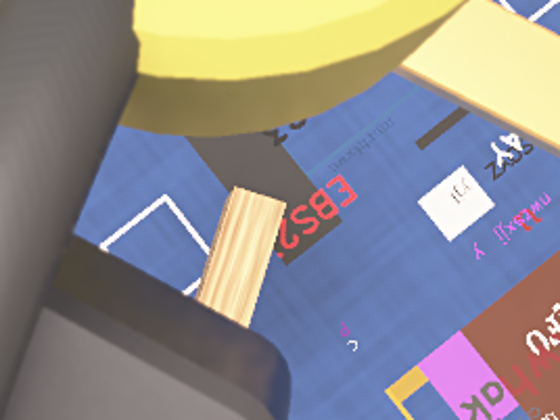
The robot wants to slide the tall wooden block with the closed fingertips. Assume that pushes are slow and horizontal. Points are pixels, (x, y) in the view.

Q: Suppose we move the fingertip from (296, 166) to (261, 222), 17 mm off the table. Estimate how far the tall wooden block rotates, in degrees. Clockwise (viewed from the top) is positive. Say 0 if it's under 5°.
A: 0
